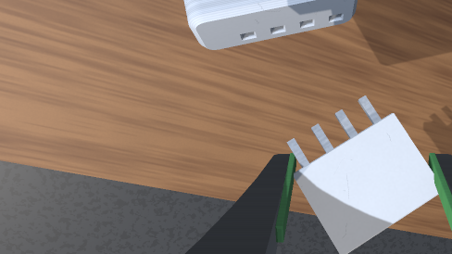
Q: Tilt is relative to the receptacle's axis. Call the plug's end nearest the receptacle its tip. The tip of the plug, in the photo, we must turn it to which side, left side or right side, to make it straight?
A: right
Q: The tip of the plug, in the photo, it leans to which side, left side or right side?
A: left
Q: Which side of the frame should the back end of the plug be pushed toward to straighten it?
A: Left
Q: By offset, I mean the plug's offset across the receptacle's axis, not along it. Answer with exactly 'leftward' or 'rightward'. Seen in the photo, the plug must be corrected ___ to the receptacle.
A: leftward
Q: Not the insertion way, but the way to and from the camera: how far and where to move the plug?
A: 15 mm closer to the camera
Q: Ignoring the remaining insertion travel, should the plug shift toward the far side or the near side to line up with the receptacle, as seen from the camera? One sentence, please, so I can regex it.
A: It should shift toward the near side.
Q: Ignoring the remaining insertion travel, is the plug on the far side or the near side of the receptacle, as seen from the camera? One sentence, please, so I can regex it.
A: It is on the far side.
